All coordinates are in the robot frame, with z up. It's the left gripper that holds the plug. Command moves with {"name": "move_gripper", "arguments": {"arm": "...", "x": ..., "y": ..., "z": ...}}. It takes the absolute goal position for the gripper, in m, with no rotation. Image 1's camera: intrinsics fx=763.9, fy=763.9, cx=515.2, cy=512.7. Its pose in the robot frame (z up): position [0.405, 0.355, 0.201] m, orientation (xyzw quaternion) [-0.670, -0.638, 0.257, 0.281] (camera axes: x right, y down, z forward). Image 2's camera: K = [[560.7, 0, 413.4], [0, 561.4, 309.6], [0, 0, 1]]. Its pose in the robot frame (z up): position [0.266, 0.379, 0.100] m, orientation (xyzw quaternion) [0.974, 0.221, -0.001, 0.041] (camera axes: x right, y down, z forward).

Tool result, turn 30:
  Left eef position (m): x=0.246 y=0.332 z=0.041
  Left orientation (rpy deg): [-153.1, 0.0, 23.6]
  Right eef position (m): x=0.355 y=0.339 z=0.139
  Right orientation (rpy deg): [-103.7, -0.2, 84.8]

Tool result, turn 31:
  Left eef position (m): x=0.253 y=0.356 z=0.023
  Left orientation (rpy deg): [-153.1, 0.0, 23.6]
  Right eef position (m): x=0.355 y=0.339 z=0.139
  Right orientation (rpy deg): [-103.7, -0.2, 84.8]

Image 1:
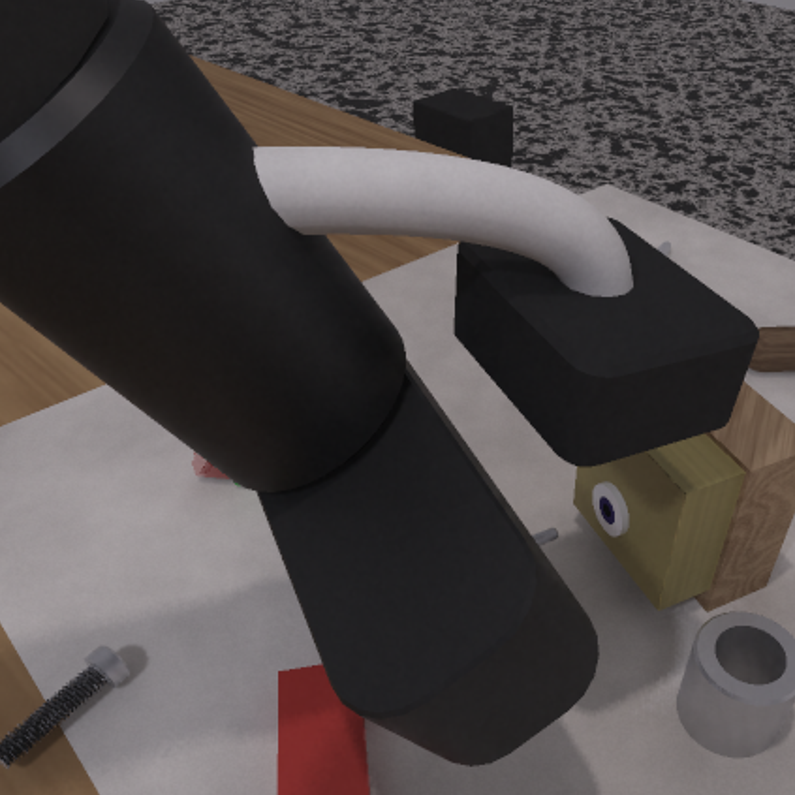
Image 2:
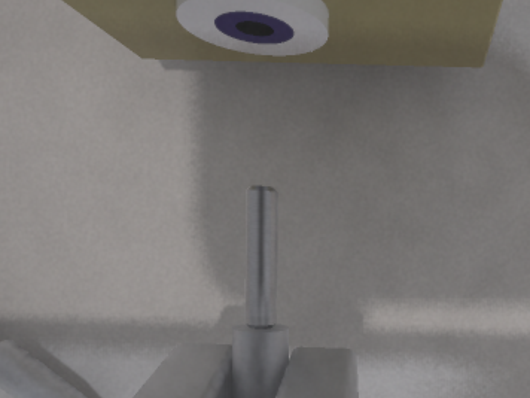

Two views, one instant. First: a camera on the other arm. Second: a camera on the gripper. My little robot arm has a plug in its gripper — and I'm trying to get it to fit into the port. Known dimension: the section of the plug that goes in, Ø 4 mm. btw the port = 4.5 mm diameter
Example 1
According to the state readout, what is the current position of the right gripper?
x=0.355 y=0.339 z=0.139

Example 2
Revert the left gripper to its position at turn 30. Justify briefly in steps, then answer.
Now at x=0.253 y=0.356 z=0.023
Move by x=-0.007 y=-0.024 z=0.018
x: 0.253 - 0.007 = 0.246
y: 0.356 - 0.024 = 0.332
z: 0.023 + 0.018 = 0.041
So: {"name": "move_gripper", "arguments": {"arm": "left", "x": 0.246, "y": 0.332, "z": 0.041}}

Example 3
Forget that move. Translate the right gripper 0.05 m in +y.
{"name": "move_gripper", "arguments": {"arm": "right", "x": 0.355, "y": 0.389, "z": 0.139}}
